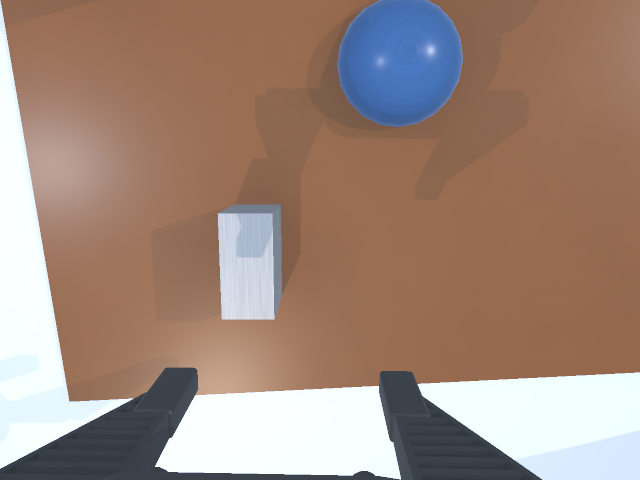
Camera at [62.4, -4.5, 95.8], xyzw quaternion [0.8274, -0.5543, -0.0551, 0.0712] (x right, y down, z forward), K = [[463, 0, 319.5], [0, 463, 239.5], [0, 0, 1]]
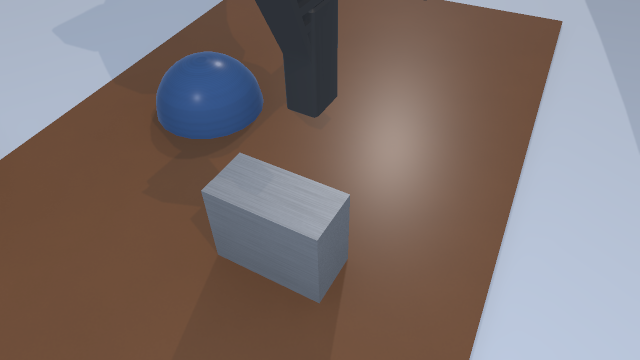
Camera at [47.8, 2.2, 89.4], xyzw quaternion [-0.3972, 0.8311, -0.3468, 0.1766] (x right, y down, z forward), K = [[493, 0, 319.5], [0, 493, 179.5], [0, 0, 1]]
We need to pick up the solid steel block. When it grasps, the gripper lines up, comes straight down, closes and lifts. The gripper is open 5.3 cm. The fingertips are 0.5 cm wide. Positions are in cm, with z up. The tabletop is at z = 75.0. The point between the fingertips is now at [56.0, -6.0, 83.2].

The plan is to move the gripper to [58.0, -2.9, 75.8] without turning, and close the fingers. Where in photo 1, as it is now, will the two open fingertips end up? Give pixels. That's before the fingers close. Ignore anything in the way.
[192, 235] and [312, 237]

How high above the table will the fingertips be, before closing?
0.8 cm

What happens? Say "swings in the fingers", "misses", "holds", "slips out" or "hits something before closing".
holds

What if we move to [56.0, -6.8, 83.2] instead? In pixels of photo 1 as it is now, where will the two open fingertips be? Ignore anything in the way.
[224, 389] and [405, 392]

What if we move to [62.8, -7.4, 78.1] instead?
[328, 174] and [469, 175]

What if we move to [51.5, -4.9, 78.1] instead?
[170, 404] and [297, 406]

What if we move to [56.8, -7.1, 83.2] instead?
[243, 370] and [425, 373]

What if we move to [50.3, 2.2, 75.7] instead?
[34, 343] and [148, 345]

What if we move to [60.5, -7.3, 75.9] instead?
[307, 220] and [430, 221]

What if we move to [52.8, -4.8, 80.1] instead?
[160, 401] and [303, 403]
